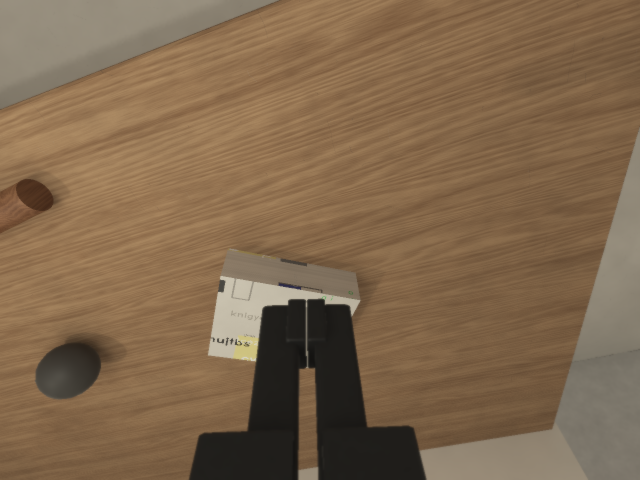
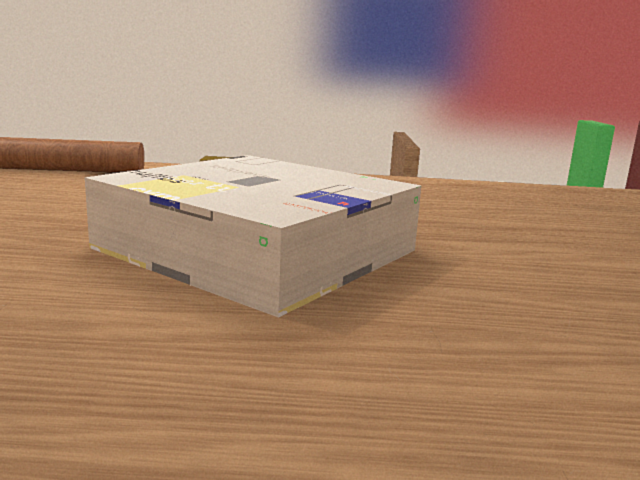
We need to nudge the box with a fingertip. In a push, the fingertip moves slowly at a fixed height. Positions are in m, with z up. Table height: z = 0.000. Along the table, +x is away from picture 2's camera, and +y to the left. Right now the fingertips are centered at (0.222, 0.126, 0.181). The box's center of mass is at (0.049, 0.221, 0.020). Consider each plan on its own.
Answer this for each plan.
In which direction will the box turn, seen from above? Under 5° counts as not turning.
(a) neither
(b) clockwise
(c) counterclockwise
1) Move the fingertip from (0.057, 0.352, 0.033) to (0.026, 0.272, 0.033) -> c
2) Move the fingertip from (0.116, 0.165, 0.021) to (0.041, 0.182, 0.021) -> b
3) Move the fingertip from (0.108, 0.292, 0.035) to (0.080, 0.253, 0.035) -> a
